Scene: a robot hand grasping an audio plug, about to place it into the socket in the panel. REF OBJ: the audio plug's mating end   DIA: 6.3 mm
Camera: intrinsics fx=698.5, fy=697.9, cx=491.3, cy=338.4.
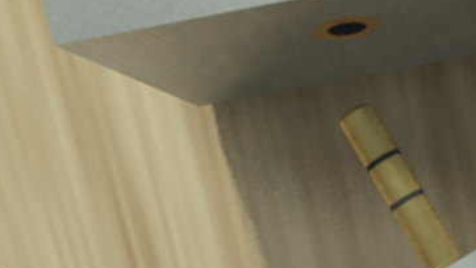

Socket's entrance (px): [346, 28]
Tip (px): [353, 110]
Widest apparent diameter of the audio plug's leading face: 27 px
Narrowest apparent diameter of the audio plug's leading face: 7 px
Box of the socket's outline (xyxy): [326, 21, 367, 35]
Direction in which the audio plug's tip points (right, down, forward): [-0.51, -0.85, -0.11]
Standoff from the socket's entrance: 12.9 mm
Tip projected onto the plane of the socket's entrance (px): [337, 30]
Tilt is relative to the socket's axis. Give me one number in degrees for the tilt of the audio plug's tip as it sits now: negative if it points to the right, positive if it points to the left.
+20°
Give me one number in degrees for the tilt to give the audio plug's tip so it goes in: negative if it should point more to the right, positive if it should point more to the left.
-20°
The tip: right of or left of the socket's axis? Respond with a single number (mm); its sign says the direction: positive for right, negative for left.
-1.5
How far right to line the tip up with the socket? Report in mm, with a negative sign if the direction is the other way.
1.5
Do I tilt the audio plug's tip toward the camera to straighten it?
Yes.
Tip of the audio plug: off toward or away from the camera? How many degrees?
Away, 4°
